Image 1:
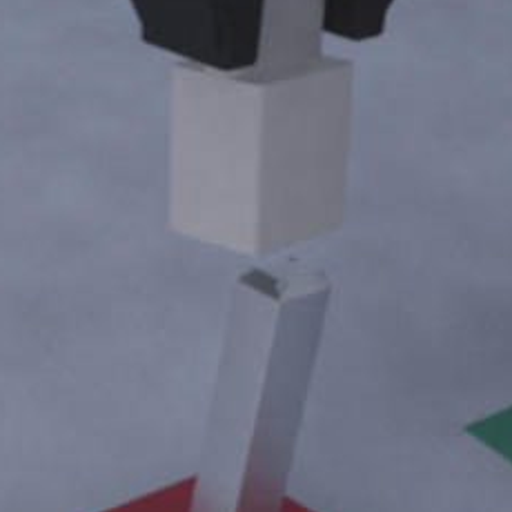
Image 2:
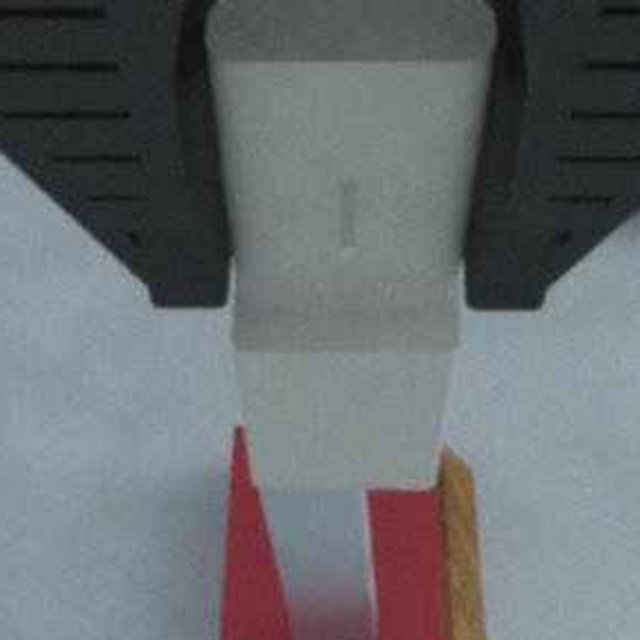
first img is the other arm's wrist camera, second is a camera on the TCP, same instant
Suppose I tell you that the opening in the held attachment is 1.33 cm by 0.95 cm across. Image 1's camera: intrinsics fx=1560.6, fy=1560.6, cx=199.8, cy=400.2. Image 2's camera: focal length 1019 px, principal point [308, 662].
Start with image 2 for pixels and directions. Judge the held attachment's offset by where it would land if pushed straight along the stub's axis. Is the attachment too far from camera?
No

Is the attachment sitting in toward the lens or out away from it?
in

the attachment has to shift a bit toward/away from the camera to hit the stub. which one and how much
away, 4 mm

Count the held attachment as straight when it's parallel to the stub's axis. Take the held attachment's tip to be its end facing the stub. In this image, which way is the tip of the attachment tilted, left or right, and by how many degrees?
Left, 4 degrees

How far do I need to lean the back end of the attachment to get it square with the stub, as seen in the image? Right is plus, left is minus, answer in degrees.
-4°

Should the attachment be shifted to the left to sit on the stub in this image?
Yes

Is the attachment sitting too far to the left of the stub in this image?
No

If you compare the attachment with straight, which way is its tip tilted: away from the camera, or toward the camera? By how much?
Away from the camera, 8 degrees

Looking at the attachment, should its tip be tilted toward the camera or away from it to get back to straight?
toward
